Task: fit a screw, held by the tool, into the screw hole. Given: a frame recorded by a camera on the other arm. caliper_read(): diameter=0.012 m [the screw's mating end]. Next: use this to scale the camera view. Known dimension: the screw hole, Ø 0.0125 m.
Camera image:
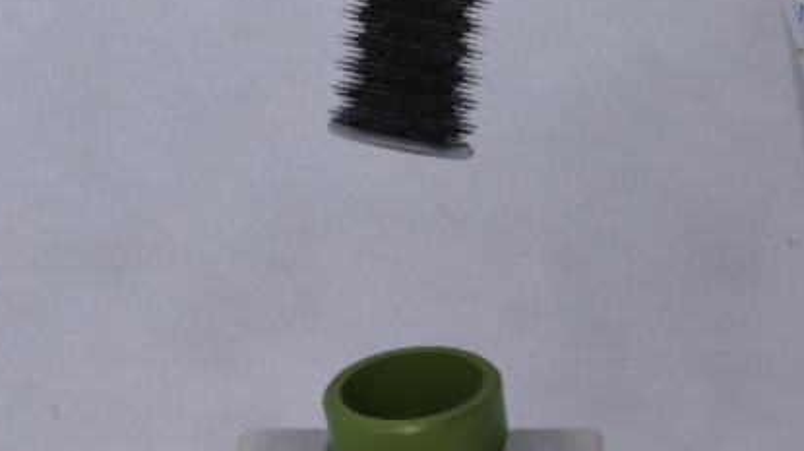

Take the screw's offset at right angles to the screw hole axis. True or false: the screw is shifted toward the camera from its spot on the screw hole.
False

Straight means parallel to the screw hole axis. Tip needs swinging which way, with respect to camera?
Away from the camera.

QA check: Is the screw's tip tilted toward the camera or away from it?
The tip is tilted 13° toward the camera.

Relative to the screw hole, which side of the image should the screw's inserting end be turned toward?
Right

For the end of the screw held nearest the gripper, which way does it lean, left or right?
right

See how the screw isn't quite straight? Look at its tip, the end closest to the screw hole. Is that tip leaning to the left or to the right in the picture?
Left

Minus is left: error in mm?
2.3 mm
